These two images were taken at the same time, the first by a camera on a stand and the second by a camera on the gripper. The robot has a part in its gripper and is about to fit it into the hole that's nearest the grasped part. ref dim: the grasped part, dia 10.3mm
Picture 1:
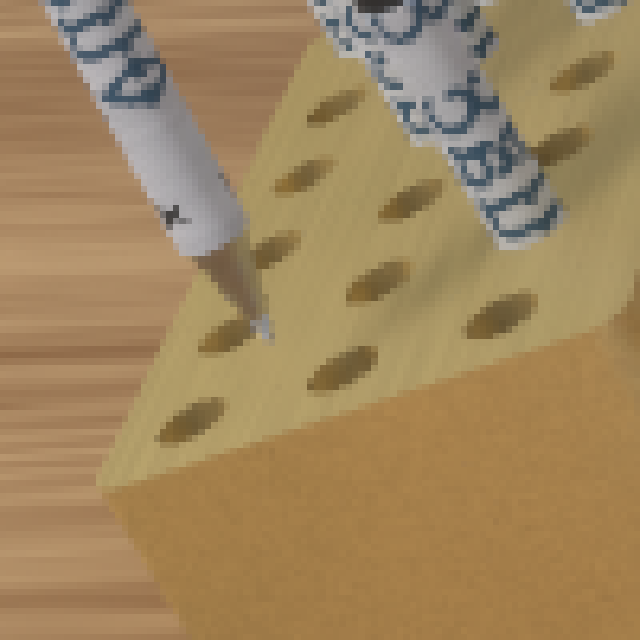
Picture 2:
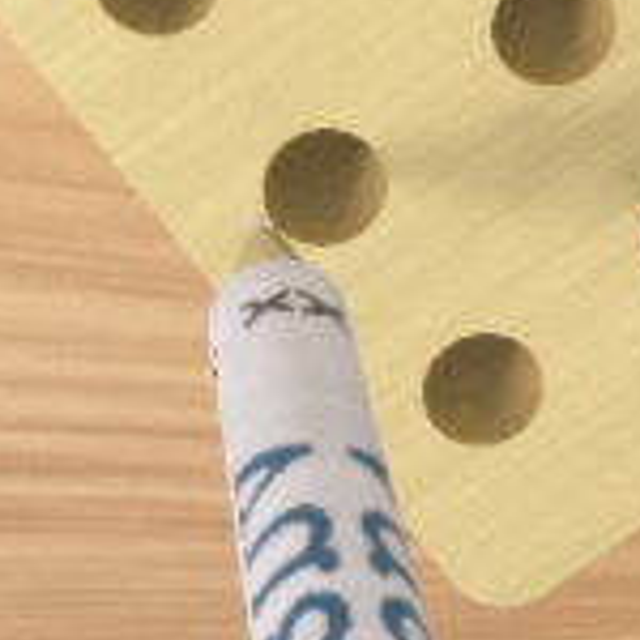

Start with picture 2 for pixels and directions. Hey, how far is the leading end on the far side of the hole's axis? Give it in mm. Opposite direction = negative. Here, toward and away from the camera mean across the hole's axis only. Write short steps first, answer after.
Picture 2: leading end at [258, 219], hole at [324, 187]
Picture 1: leading end at [271, 341], hole at [343, 369]
Let g be the gap along the axis, d the offset away from picture 2's camera, and s the offset to the right in picture 2
s ≈ -5.8 mm
In picture 2 it looks 1.4 mm out along the axis: 0.45 g + 0.89 d + 0.03 s = 1.4
In picture 1 it looks 7.7 mm out along the axis: 0.93 g - 0.3 d + 0.22 s = 7.7
Solving: g = 8.8 mm, d = -2.7 mm
=> -2.7
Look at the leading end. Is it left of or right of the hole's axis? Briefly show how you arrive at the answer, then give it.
Leading end at [258, 219], hole at [324, 187]
Gap along the axis ≈ 8.8 mm
Pushed straight in, it lands at [252, 170]
Its miss has a component of 68.7 px left
Scale that way ≈ 11.83 px/mm
Offset = 68.7 / 11.83 = 5.8 mm
=> Left
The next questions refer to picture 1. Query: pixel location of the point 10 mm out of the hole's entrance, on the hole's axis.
[306, 307]
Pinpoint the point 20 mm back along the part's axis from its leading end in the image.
[201, 212]
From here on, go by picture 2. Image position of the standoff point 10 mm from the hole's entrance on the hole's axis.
[334, 244]
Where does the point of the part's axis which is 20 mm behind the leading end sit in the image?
[283, 349]
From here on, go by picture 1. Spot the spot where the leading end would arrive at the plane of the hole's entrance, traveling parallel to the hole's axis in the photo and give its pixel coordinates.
[304, 396]
